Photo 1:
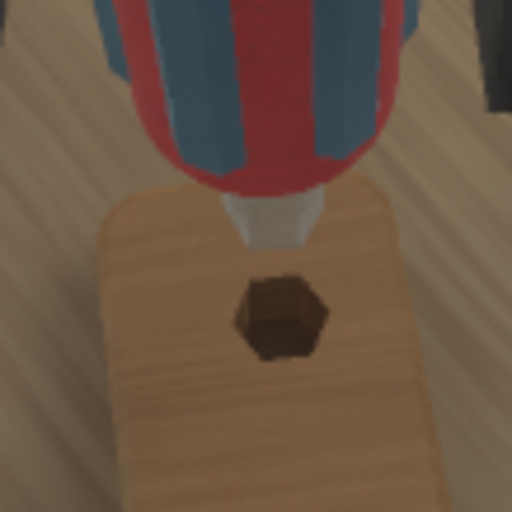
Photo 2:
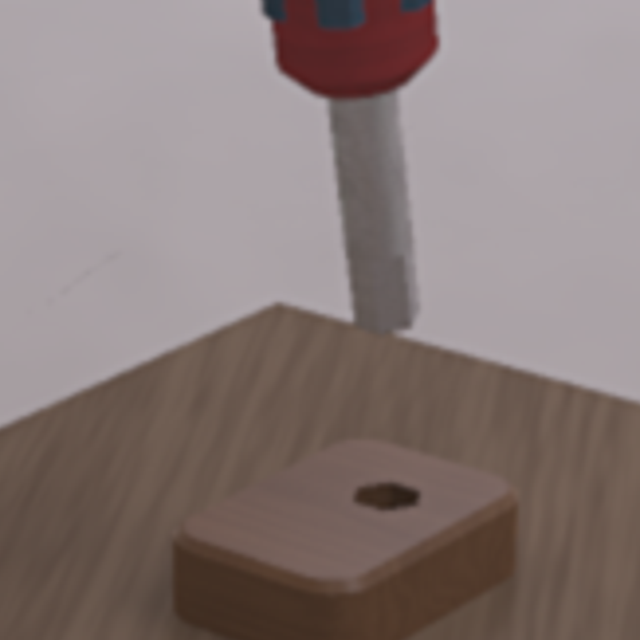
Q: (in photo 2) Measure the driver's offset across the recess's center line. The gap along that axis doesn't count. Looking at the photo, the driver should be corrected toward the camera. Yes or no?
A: Yes
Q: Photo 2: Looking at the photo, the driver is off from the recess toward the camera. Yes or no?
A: No
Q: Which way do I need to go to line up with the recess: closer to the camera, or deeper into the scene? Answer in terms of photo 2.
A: Closer to the camera.
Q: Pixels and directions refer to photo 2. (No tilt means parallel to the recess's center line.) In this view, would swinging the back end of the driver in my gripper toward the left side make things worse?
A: Yes
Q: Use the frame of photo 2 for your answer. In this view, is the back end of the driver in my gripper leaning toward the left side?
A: Yes
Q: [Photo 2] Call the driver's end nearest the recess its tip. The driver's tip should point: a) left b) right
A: a
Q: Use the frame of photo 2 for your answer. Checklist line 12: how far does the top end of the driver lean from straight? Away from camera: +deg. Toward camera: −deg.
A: -5°
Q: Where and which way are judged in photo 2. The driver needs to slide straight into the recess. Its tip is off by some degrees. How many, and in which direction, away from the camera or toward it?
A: 5 degrees, away from the camera.
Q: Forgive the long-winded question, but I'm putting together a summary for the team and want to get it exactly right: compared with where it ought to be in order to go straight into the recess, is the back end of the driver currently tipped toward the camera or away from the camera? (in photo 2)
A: Toward
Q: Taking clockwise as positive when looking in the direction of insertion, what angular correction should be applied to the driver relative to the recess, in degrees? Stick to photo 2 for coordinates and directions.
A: -8°
